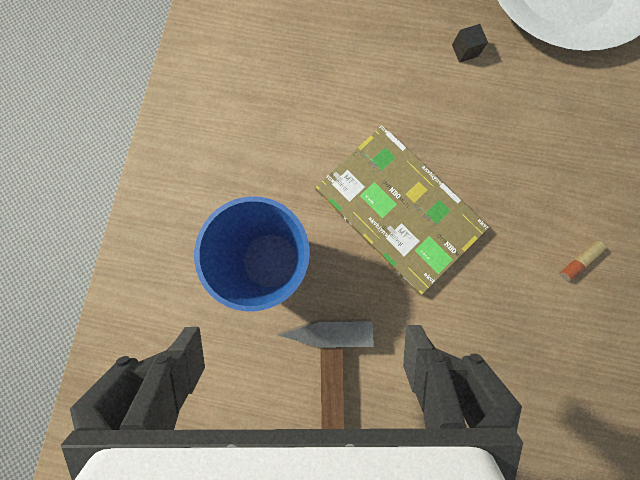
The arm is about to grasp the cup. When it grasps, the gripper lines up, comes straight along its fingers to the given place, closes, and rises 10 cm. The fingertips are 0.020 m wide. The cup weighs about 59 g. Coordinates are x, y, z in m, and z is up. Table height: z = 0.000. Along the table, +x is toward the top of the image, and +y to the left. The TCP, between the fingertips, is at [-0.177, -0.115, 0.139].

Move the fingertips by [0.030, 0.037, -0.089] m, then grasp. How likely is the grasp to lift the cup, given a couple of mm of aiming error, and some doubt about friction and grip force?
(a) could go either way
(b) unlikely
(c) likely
a

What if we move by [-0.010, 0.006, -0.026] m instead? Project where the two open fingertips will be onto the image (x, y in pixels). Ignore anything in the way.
[208, 357] and [382, 356]

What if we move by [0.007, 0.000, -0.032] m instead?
[222, 324] and [390, 323]

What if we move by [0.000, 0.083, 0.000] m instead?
[30, 347] and [229, 345]

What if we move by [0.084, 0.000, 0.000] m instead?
[210, 177] and [398, 175]
